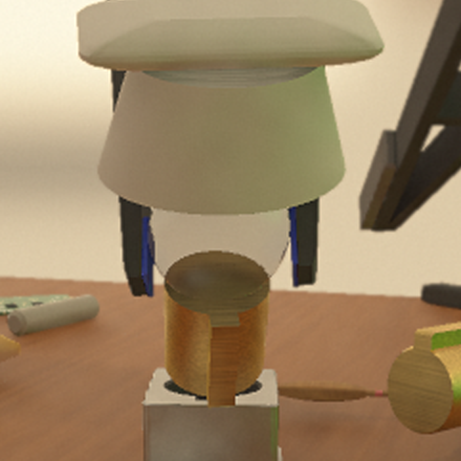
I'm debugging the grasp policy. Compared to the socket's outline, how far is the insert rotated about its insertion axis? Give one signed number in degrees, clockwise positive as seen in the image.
-9°

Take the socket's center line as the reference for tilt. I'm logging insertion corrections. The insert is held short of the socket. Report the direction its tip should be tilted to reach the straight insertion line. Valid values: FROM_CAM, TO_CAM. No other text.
TO_CAM

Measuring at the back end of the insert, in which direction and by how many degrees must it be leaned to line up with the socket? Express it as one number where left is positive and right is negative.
+2°

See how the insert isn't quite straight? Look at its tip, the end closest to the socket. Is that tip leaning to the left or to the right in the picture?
Left

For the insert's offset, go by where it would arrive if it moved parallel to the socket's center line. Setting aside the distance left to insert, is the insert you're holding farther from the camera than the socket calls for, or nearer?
Nearer

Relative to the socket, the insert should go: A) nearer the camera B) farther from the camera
B
